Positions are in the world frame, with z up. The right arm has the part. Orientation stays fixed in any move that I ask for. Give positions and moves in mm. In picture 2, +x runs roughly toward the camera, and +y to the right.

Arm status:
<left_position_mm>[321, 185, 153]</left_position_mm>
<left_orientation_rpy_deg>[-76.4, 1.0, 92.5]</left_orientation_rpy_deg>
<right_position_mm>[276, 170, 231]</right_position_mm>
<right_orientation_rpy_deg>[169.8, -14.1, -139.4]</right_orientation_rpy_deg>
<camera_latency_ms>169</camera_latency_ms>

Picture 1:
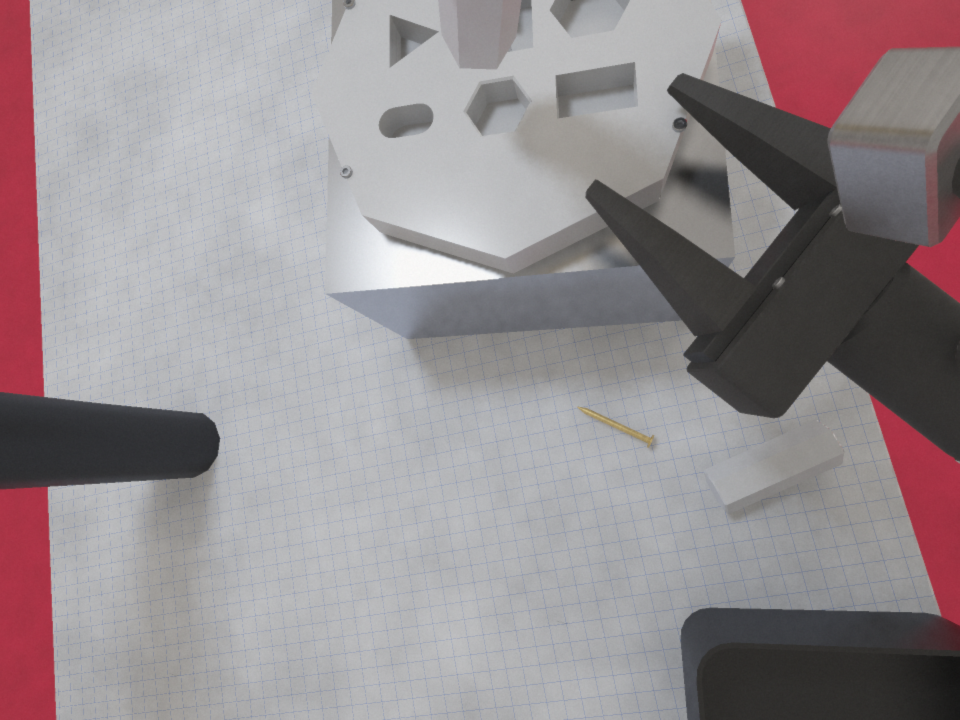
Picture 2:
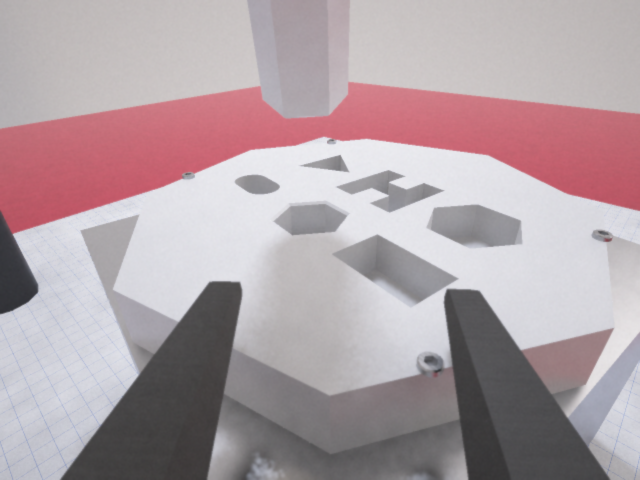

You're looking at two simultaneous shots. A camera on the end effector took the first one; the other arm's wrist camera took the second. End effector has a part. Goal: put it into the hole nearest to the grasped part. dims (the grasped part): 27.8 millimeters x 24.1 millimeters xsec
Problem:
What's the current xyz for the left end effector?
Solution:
[321, 185, 153]
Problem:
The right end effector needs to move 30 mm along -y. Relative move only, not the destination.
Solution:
[0, -30, 0]
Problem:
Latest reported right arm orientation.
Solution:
[169.8, -14.1, -139.4]
